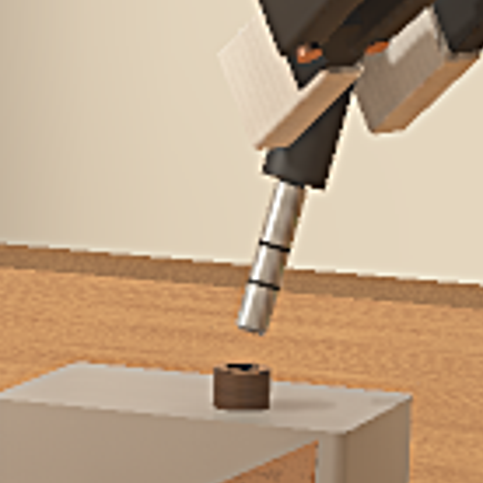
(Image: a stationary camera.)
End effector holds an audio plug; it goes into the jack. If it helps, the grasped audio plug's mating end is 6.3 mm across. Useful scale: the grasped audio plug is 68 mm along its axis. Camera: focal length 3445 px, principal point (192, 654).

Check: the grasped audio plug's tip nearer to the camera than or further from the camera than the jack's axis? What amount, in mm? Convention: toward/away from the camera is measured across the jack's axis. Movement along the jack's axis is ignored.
Hard to tell from this view: probably between 4 mm nearer and 12 mm further. I'd look again from closer, or from another side.
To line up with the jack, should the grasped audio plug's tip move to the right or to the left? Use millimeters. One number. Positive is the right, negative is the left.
-1
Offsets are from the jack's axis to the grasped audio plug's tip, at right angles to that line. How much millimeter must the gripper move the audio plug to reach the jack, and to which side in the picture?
1 mm to the left
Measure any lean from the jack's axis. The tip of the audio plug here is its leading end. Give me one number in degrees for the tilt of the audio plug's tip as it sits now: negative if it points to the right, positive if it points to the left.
+14°
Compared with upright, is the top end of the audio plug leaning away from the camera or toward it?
away
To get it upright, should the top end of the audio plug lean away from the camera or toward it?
toward
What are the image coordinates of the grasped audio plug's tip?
(250, 332)
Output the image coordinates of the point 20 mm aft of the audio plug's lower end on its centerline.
(278, 231)
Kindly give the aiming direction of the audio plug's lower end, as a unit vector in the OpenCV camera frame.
[-0.27, 0.96, 0.09]
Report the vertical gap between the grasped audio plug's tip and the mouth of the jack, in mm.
7
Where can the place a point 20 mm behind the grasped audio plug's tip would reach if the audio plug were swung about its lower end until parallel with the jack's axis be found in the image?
(253, 229)
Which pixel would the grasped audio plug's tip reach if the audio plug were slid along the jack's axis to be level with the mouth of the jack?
(249, 366)
